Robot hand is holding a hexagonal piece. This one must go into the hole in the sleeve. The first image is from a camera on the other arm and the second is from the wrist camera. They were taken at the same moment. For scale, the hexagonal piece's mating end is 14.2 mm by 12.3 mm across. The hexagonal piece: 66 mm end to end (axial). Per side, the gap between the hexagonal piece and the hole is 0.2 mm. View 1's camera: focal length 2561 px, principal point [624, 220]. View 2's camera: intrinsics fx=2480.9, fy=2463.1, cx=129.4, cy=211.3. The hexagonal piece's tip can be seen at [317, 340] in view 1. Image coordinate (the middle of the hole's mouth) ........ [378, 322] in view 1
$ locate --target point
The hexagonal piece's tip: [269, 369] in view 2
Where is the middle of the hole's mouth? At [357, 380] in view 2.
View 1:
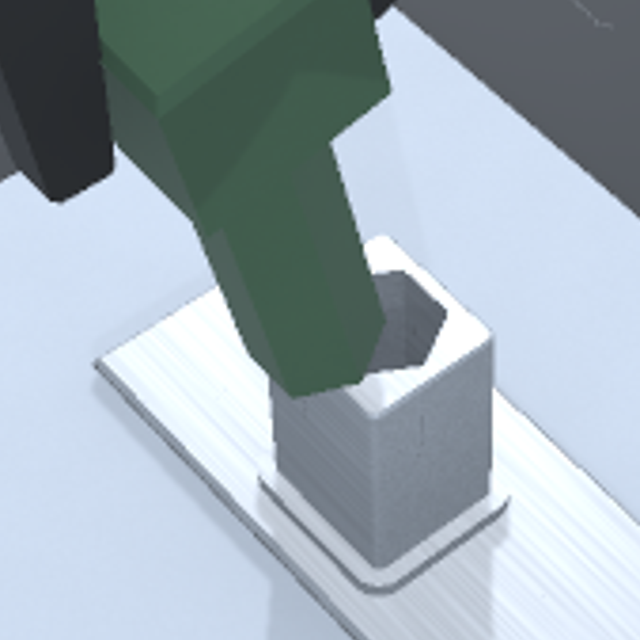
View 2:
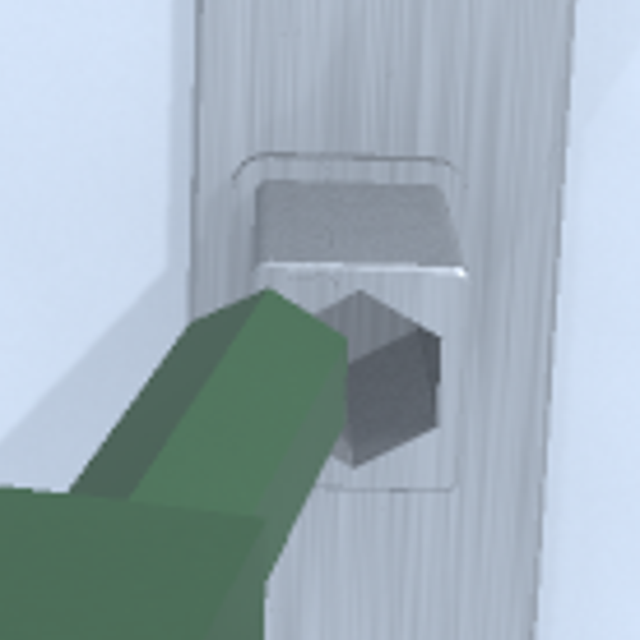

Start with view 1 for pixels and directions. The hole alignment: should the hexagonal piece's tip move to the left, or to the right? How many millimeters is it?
6.1 mm right
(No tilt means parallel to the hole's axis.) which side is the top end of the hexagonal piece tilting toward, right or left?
left
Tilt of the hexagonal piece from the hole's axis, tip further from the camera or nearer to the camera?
further
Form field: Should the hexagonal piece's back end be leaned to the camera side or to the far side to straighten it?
The back end should be leaned 10.6° to the far side.
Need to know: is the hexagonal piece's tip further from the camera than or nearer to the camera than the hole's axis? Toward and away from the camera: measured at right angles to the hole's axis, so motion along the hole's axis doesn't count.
nearer
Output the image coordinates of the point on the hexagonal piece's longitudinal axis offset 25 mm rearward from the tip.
[273, 217]
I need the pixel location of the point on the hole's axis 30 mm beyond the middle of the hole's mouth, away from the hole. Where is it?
[371, 120]
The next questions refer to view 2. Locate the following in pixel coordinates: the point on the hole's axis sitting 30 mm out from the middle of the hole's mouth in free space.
[373, 522]
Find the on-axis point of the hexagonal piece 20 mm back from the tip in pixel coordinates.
[207, 472]
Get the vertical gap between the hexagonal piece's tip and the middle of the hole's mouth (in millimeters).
1.5
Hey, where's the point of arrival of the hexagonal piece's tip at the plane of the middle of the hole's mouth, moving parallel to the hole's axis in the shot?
[269, 363]
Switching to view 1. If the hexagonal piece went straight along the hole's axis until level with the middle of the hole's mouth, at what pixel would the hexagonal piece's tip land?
[318, 350]
